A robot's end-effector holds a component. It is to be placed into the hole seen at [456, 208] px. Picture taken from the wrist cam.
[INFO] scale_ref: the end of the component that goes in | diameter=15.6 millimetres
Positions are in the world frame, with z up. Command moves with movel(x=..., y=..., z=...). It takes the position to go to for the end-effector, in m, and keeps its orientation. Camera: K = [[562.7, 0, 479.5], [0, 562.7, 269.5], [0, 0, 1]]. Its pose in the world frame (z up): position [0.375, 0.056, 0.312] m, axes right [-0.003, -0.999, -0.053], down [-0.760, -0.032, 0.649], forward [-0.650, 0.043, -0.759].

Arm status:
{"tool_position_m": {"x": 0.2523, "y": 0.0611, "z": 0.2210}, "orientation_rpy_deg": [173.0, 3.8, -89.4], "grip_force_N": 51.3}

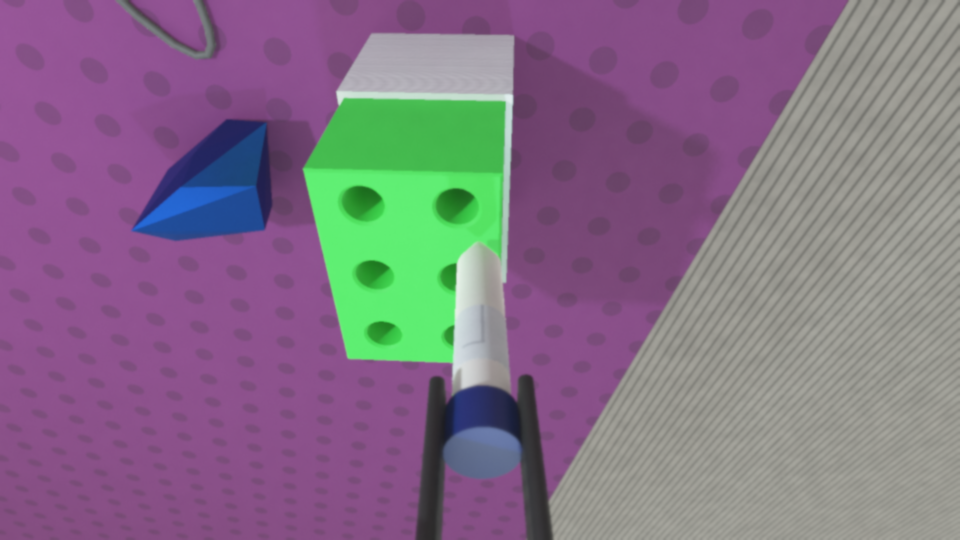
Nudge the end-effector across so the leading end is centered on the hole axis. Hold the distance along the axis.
movel(x=0.2657, y=0.0695, z=0.2210)

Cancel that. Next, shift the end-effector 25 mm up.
movel(x=0.2523, y=0.0611, z=0.2460)
